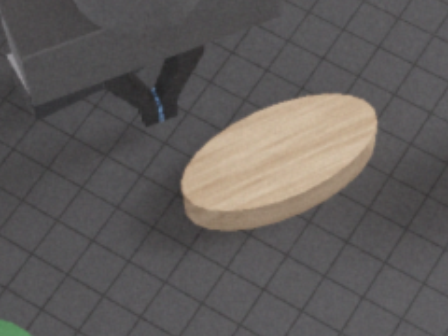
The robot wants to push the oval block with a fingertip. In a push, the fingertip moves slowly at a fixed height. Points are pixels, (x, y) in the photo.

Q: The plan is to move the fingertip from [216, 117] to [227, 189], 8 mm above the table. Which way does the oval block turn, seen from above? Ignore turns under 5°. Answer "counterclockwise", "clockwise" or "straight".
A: counterclockwise
